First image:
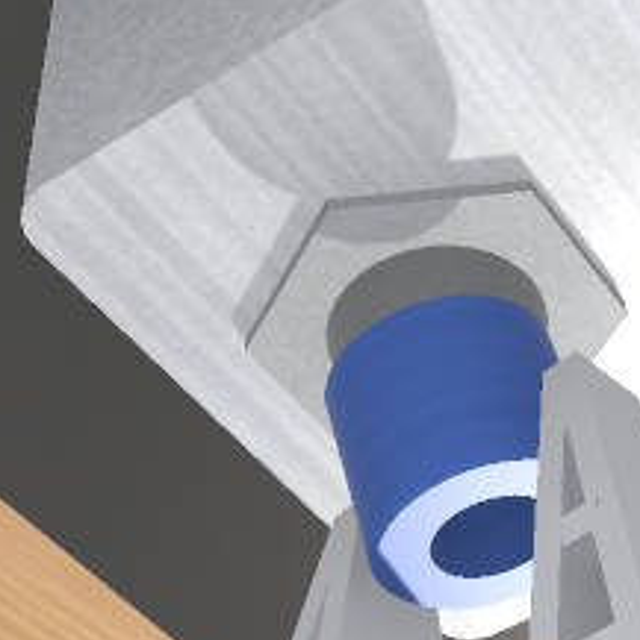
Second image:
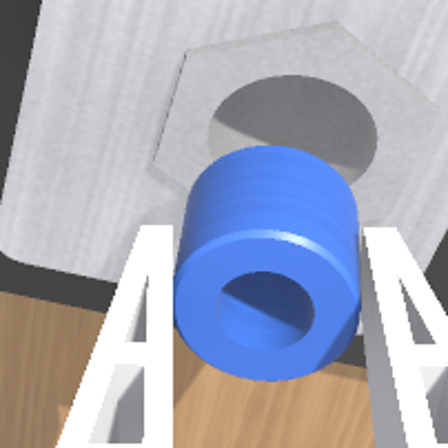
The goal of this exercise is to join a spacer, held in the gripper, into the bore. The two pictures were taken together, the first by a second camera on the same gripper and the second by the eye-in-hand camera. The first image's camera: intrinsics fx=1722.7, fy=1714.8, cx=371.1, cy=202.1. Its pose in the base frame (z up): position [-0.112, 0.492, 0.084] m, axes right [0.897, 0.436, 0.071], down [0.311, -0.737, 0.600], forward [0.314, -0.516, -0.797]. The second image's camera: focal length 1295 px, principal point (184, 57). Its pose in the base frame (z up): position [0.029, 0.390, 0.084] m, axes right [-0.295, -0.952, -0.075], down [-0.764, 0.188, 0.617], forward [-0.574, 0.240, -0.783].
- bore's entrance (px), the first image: (437, 332)
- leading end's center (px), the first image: (439, 377)
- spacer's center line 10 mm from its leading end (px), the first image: (474, 480)
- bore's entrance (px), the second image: (292, 140)
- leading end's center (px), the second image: (271, 218)
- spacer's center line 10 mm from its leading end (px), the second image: (266, 277)
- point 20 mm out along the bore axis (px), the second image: (290, 281)
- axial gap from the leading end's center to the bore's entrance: 9.0 mm
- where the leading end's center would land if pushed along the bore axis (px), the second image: (273, 159)
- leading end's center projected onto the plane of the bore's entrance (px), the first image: (428, 301)
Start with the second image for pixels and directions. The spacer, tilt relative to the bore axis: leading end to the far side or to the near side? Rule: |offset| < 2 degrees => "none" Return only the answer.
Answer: far side
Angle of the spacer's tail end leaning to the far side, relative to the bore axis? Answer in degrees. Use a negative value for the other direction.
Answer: -11
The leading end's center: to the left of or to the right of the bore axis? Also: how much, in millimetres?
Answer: 2.0 mm left
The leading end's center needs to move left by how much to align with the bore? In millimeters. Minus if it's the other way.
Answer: -2.0
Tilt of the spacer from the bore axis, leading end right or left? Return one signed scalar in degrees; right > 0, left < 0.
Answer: 1
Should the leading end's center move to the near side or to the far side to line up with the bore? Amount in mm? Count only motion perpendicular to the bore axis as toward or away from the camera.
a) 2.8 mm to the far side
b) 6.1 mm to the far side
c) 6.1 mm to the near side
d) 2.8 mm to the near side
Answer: d
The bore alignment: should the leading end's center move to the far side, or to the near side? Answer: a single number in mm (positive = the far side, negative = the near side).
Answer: -2.8
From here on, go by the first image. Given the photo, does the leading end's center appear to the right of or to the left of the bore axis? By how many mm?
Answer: 0.3 mm left
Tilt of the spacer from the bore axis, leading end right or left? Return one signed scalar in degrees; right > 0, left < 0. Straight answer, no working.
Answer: -8
